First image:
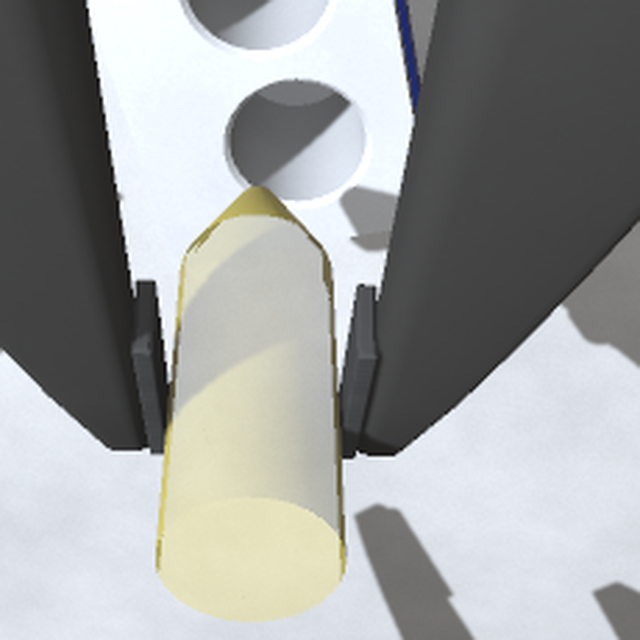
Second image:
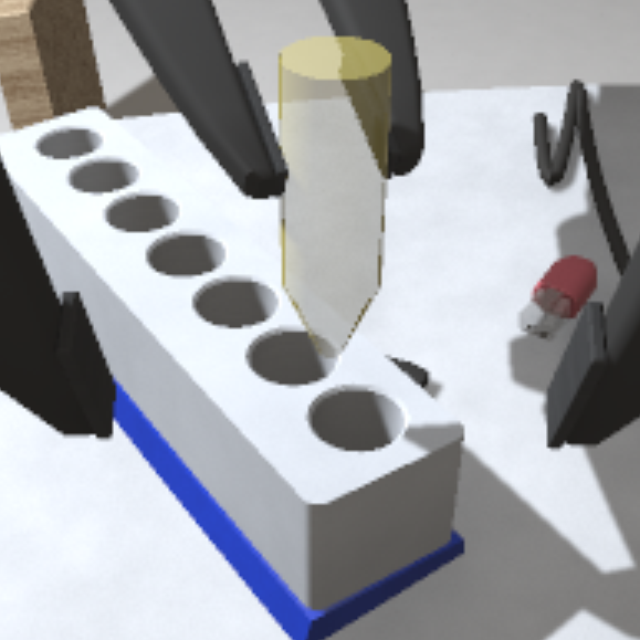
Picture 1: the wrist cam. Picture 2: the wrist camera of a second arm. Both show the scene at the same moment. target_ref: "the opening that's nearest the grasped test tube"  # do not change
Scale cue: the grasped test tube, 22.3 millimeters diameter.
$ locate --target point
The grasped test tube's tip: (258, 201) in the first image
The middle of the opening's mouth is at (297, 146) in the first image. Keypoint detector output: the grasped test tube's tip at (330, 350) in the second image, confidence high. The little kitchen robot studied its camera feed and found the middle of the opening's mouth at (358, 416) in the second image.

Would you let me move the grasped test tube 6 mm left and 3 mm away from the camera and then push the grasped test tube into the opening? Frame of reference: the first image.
No. That move goes the wrong way. Move the grasped test tube 6 mm right and 3 mm away from the camera. Then slide it straight in.
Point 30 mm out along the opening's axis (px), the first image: (299, 252)
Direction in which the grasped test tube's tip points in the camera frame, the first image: [0.00, -0.71, 0.70]
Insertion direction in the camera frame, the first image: [0.00, -0.71, 0.70]
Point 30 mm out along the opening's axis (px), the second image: (361, 319)
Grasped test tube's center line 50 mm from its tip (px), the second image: (333, 163)
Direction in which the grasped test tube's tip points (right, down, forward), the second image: [-0.02, 0.72, 0.69]
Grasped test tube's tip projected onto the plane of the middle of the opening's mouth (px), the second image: (329, 415)
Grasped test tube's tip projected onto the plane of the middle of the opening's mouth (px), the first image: (259, 131)
